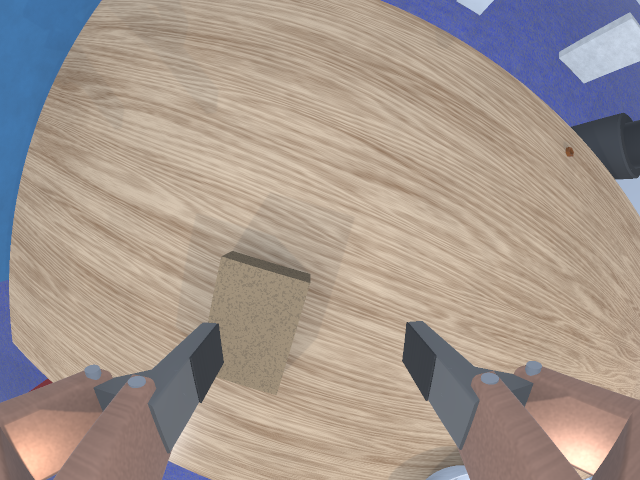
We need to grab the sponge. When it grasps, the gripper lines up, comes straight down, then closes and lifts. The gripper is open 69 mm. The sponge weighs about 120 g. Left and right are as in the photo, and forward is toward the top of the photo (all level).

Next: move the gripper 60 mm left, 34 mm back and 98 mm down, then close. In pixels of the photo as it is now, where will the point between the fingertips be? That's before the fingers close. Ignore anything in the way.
(233, 323)

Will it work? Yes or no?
No

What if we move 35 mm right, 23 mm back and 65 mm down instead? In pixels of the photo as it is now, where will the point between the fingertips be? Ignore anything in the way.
(368, 329)

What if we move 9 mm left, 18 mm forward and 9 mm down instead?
(287, 293)

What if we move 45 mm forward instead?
(312, 222)

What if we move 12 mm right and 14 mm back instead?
(344, 376)

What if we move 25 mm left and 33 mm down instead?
(261, 314)

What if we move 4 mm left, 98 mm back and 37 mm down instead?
(307, 447)

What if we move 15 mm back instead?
(313, 379)

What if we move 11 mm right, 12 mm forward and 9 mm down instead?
(341, 306)
